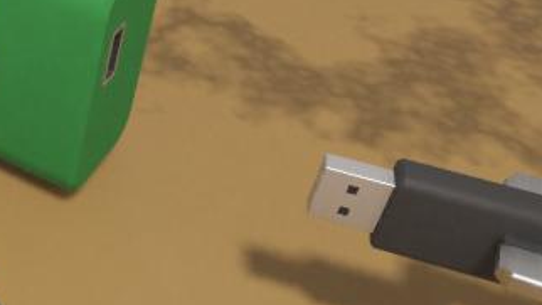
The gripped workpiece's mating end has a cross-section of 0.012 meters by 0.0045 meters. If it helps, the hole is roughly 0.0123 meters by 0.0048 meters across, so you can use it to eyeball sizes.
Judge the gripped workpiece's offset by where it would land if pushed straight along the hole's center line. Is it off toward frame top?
No

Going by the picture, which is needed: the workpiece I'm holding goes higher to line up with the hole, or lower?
higher

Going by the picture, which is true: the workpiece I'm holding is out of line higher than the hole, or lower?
lower

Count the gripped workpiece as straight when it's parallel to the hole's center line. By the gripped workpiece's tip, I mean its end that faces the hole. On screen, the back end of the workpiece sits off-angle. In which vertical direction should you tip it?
Down

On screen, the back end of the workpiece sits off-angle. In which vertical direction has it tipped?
Up

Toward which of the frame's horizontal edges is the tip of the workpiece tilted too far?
Toward the bottom edge

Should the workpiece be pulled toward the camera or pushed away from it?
pushed

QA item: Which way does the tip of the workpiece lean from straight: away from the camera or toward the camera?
The tip leans 11° toward the camera.

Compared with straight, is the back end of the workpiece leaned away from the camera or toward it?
Away from the camera
